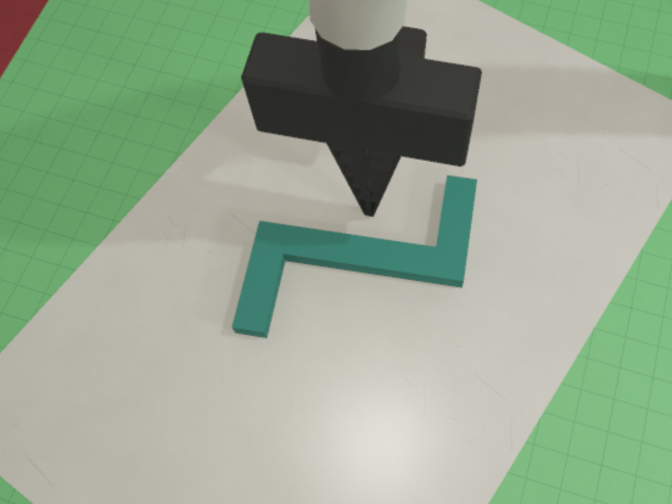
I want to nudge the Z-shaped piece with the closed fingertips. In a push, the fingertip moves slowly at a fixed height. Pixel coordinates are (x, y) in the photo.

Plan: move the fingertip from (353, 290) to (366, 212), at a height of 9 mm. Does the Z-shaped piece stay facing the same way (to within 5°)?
Yes
